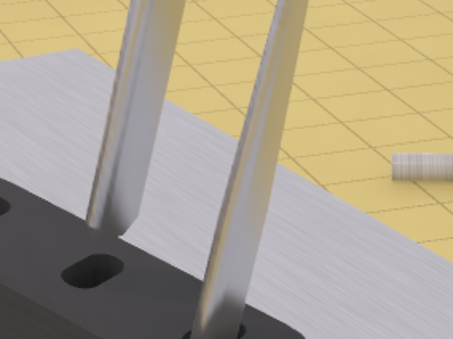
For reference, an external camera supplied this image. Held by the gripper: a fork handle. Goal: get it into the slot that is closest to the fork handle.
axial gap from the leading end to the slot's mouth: 9.3 mm
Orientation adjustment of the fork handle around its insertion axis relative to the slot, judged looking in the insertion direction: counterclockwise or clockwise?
counterclockwise
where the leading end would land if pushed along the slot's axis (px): [100, 274]
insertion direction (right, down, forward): [-0.14, 0.85, 0.50]
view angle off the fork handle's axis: 61°
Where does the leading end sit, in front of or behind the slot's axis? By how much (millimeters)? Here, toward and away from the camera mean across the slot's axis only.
in front, 0.9 mm
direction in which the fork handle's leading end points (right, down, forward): [-0.15, 0.85, 0.50]
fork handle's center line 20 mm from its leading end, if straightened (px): [126, 145]
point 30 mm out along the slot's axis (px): [119, 138]
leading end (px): [108, 234]
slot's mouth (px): [93, 270]
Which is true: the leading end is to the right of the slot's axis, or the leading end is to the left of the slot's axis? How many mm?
right, 1.6 mm
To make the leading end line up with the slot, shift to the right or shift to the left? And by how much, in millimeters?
left, 1.6 mm
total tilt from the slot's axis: 1°
